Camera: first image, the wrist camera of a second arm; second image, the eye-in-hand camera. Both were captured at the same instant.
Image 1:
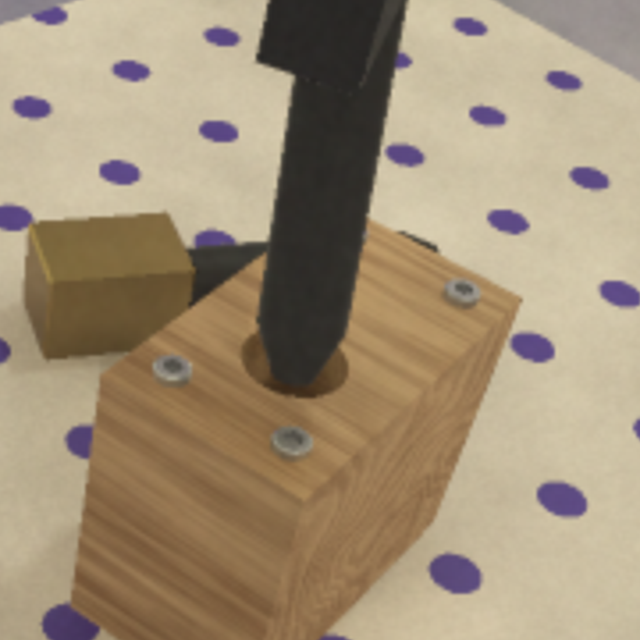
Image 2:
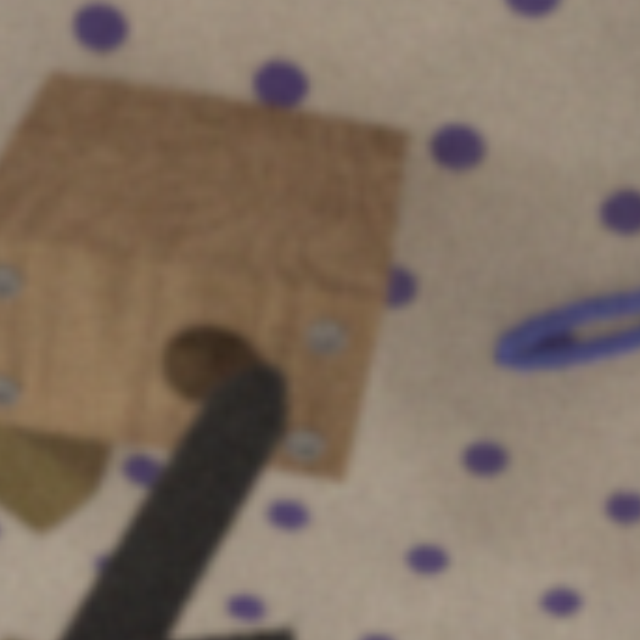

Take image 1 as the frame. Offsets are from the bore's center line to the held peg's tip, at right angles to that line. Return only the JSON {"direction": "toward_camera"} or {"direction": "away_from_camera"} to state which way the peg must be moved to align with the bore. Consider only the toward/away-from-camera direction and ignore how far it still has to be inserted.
{"direction": "away_from_camera"}

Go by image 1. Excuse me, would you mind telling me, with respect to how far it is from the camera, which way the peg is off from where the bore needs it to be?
Too near the camera

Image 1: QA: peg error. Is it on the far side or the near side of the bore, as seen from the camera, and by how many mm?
Near side, 7.5 mm

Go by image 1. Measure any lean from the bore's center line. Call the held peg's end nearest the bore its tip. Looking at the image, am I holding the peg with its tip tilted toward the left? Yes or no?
No

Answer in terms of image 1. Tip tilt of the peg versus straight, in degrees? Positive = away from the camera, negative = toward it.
-20°
